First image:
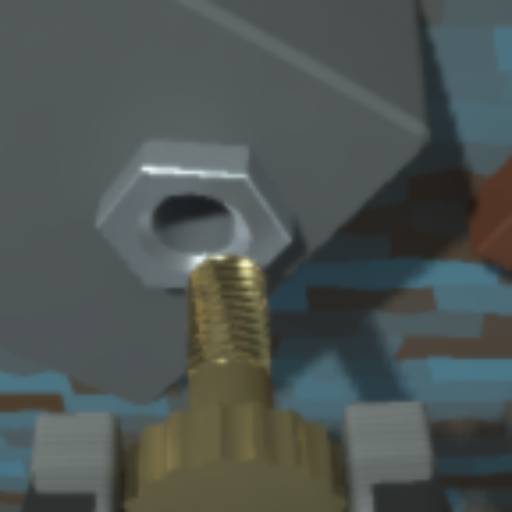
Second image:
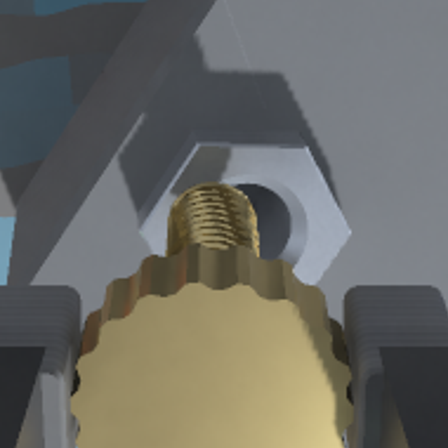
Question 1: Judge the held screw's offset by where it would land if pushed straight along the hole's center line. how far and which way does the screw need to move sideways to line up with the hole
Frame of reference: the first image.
5.8 mm left
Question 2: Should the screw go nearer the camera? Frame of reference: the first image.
Yes
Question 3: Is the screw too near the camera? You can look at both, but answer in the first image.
No
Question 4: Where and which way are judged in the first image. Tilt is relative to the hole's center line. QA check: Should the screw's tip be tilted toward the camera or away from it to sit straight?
The tip should be tilted 4° toward the camera.
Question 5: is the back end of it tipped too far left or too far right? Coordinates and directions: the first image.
right
